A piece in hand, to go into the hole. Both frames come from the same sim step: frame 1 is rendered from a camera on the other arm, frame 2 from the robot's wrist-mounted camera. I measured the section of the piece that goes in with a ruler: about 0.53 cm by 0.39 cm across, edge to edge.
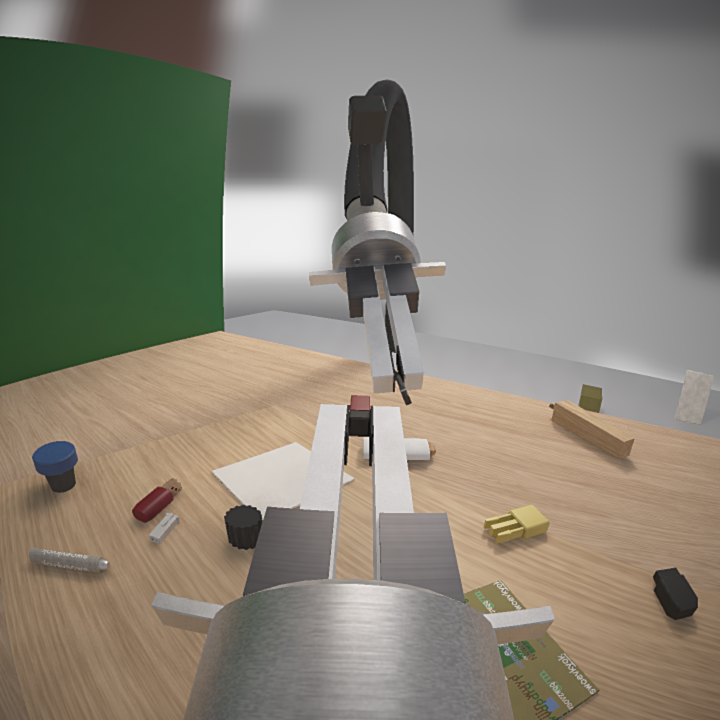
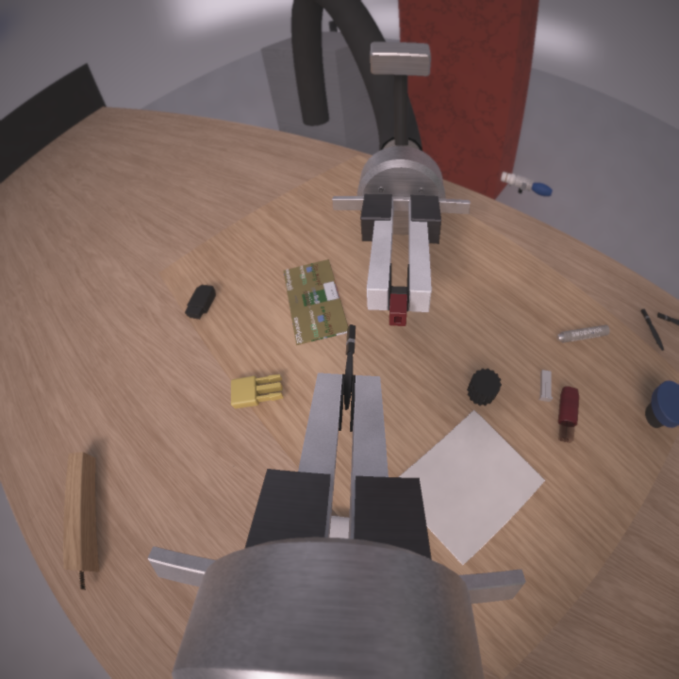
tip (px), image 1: (407,400)
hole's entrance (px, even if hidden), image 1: (360,404)
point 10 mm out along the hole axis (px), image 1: (360,395)
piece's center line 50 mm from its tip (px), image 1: (396,373)
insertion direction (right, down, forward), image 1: [-0.02, 0.39, -0.92]
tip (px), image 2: (351,326)
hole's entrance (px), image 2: (397,320)
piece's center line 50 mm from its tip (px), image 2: (346,406)
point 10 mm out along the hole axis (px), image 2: (397,332)
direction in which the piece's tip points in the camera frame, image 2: [0.06, -0.85, 0.53]
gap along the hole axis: 0.66 cm
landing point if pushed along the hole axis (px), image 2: (352,318)
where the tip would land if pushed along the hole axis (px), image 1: (408,406)
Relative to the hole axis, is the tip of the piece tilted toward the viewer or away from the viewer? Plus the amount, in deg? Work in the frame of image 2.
toward, 7 degrees
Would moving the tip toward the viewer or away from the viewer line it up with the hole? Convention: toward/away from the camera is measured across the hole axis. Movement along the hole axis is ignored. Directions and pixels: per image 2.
toward
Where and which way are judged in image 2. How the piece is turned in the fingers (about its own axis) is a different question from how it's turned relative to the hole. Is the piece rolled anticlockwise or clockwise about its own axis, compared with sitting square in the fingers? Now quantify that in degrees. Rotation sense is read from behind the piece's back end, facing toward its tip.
Can't tell exactly from this view: probably between 29 degrees clockwise and 1 degree clockwise. I'd look again from closer, or from another side.
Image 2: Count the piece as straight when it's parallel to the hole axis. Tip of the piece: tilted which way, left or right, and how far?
4° to the left
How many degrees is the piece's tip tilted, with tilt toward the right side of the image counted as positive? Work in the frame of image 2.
-4°
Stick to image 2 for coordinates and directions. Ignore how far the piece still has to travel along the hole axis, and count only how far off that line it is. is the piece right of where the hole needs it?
no
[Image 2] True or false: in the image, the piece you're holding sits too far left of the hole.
True
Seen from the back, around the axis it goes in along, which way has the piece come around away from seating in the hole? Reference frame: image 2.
Clockwise
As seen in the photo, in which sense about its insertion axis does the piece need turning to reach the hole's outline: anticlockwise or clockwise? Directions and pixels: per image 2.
anticlockwise
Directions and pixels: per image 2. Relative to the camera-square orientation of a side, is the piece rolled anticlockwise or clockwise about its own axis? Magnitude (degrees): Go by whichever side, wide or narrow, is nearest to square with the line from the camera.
Hard to tell from this view: probably between 44 degrees clockwise and 5 degrees clockwise. A closer look or another angle would help.
